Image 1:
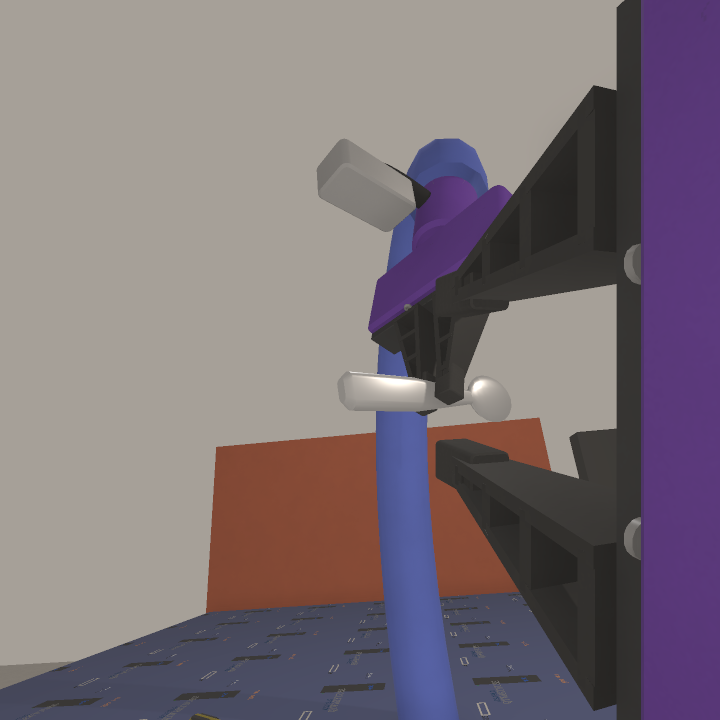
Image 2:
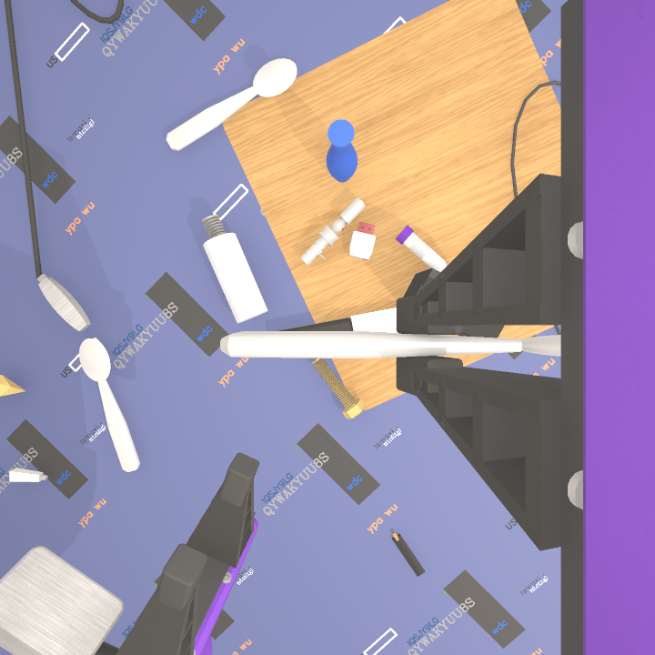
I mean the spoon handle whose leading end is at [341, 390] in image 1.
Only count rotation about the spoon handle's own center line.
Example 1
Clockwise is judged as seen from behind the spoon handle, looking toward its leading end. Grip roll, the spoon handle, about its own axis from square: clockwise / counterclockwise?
counterclockwise

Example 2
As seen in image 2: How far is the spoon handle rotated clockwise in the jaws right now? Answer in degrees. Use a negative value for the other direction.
-4.2
